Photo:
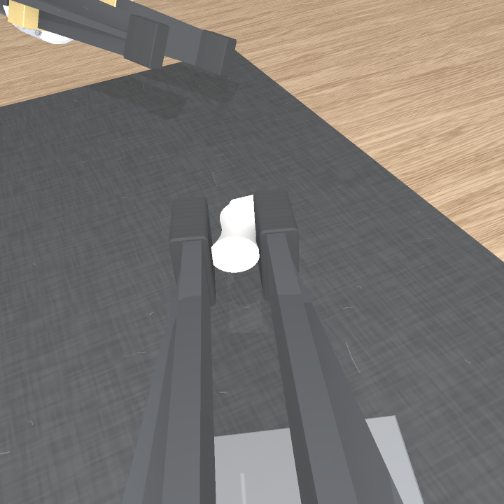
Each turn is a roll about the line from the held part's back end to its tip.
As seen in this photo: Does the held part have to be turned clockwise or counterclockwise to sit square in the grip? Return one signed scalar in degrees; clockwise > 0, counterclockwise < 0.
14
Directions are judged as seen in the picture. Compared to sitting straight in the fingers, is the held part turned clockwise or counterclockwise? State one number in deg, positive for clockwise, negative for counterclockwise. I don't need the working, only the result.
-14
